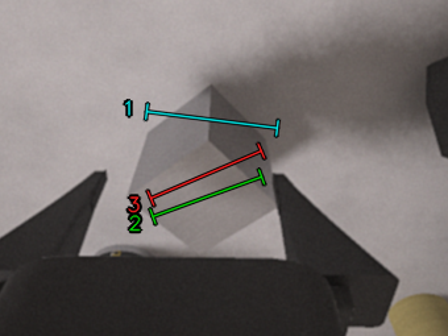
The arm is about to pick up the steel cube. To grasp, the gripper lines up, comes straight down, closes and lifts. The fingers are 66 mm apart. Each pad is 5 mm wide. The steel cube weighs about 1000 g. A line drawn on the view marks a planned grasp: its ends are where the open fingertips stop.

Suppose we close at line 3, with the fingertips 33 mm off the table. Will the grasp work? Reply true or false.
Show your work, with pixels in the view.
Open fingertips: (150, 198) and (261, 151)
Way in: clear.
The fingers overlap it by 18 mm from their tips.
Width at the pads: 52 mm
Once gripped, the pads press on it about 10° from head-on.
Weight: about 1000 g
Center of mass: (205, 165), 1 mm horizontally from the middle of where it's gripped
The pads can hold that.
Answer: true
